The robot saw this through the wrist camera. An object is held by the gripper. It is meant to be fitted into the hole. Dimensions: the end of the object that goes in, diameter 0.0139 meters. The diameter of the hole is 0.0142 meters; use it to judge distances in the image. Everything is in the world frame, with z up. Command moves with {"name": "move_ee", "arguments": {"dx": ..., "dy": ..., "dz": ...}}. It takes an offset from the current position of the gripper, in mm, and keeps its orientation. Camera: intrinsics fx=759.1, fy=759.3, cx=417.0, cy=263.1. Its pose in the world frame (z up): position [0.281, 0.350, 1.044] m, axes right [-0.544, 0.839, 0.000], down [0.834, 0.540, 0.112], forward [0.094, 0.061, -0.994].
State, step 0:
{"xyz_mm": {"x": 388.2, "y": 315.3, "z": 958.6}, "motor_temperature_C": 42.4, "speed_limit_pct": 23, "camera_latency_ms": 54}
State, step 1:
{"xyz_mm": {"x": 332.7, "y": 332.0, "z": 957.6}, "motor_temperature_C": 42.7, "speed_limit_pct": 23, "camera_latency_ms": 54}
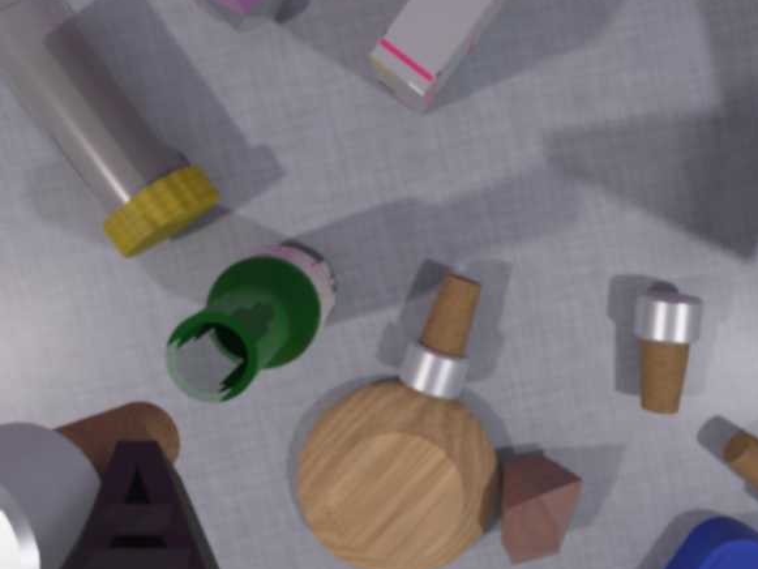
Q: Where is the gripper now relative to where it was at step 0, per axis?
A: {"x": -55.5, "y": 16.7, "z": -1.0}

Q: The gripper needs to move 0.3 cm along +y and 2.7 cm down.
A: {"name": "move_ee", "arguments": {"dx": 0.0, "dy": 3.0, "dz": -27.0}}

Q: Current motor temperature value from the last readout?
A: 42.7 C
